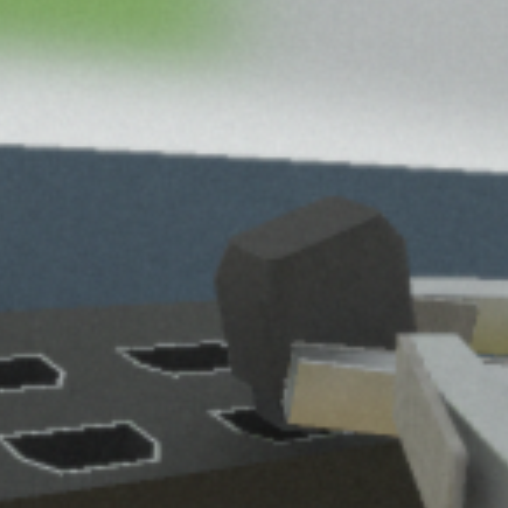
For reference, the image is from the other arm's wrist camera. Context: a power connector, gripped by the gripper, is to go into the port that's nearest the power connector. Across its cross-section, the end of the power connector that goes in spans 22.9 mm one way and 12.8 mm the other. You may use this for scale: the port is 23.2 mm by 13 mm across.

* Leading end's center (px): (332, 401)
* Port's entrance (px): (289, 421)
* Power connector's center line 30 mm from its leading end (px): (307, 242)
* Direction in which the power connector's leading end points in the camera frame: [0.17, 0.91, 0.38]
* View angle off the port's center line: 68.8°
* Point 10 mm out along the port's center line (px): (300, 367)
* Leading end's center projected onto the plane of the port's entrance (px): (327, 424)

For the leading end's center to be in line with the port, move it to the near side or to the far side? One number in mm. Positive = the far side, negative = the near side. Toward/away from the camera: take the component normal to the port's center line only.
-1.9

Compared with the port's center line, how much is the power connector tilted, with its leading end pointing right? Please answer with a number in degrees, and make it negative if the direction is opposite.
17.6

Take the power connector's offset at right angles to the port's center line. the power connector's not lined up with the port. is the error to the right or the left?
to the right

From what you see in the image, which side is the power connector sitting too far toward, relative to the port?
The right

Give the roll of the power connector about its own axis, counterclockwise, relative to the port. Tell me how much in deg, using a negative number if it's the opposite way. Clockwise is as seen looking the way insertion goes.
-2.7

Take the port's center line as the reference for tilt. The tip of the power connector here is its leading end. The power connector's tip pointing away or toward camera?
away

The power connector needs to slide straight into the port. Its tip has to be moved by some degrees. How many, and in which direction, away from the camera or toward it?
11.8 degrees, toward the camera.
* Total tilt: 21.1°
